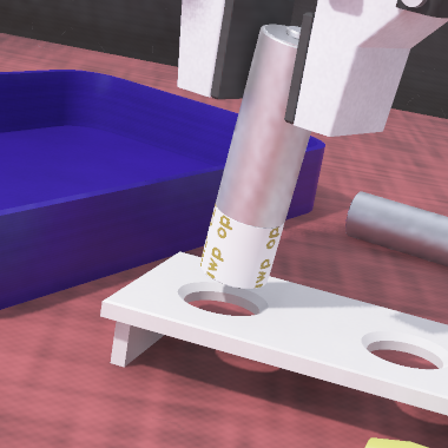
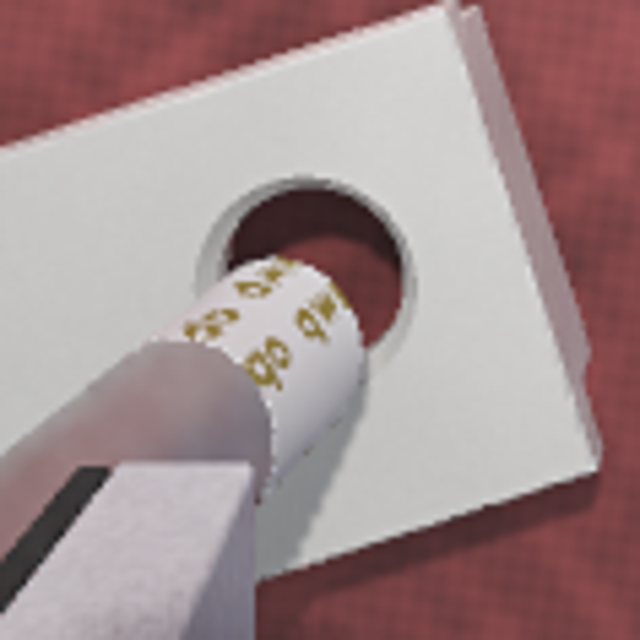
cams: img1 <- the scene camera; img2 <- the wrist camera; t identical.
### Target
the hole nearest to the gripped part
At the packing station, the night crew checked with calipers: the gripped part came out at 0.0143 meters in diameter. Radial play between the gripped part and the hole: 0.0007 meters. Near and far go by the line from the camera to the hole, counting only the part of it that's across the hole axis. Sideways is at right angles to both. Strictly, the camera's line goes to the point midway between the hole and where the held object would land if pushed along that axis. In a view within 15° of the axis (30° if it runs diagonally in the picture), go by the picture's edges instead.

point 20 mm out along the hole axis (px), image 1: [239, 205]
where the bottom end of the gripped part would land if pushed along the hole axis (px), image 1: [229, 296]

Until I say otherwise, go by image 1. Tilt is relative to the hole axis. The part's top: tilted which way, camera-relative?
Toward the camera.
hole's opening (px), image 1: [223, 298]
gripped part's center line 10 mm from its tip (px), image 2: [212, 411]
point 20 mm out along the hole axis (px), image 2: [203, 428]
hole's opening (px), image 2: [305, 289]
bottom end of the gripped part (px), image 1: [233, 272]
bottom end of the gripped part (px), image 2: [280, 347]
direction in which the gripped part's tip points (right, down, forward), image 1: [-0.28, 0.84, 0.46]
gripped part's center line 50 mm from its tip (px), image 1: [298, 37]
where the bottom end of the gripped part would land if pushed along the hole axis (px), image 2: [304, 314]

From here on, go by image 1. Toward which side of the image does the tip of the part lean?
Left

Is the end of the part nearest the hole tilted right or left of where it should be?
left

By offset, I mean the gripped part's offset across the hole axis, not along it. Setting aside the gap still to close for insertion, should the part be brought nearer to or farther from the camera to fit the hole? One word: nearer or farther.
nearer
